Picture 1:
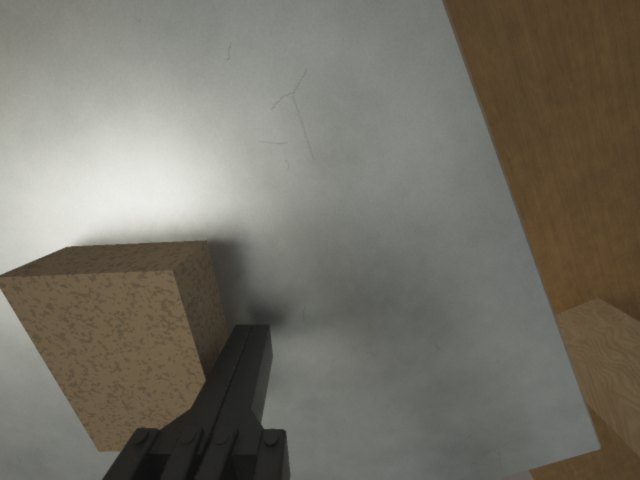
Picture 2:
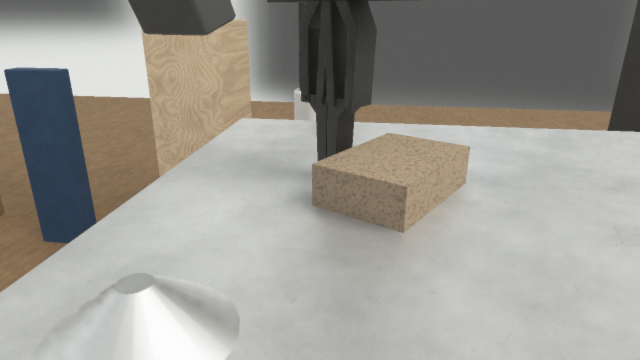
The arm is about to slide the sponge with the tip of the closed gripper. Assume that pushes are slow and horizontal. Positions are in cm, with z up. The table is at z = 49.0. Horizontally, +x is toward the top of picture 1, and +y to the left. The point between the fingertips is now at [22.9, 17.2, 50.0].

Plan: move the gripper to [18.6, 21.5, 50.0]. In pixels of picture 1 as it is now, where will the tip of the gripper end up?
[187, 397]

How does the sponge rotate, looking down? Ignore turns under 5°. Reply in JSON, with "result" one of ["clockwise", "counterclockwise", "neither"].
{"result": "clockwise"}
